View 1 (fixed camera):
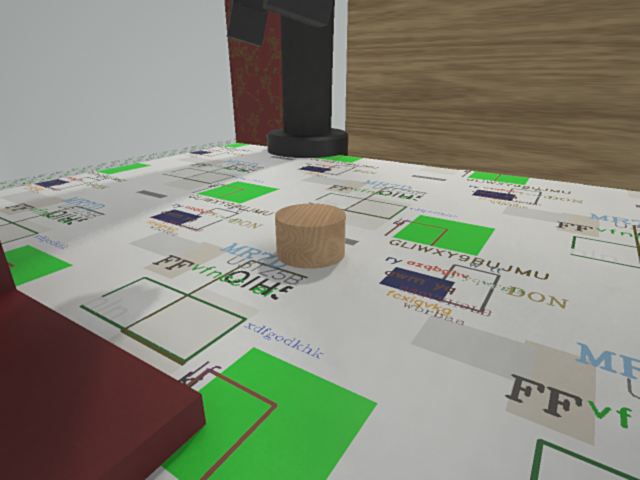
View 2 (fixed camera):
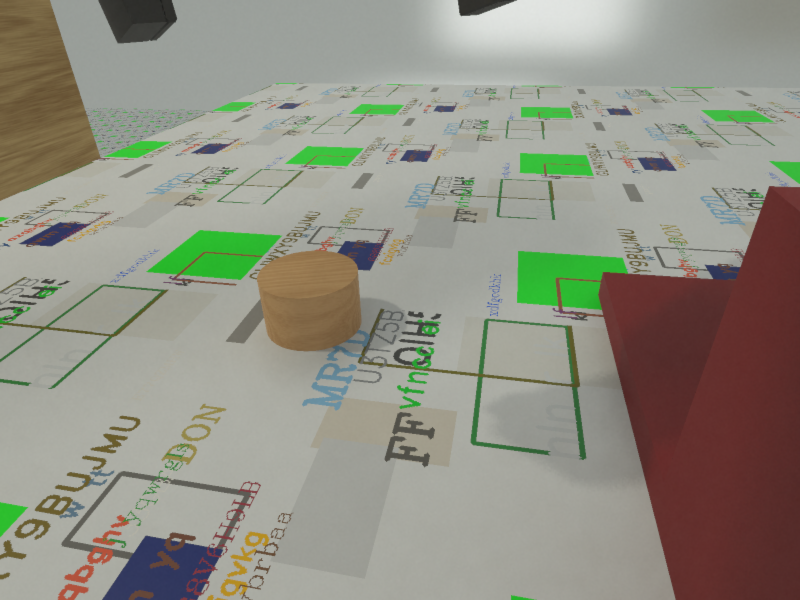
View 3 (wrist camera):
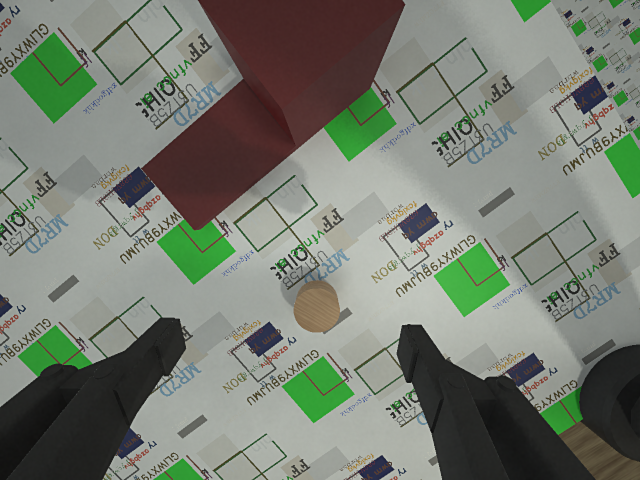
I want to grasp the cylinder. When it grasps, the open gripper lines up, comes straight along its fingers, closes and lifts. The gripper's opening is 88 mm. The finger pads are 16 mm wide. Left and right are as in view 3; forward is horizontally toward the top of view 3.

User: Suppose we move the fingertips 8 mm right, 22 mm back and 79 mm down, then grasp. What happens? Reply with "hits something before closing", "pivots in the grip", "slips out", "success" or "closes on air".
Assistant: success

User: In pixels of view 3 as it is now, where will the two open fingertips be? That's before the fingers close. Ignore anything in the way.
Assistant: (254, 308) and (375, 312)

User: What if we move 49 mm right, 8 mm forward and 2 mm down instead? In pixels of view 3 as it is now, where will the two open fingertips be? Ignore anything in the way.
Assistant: (304, 313) and (516, 319)
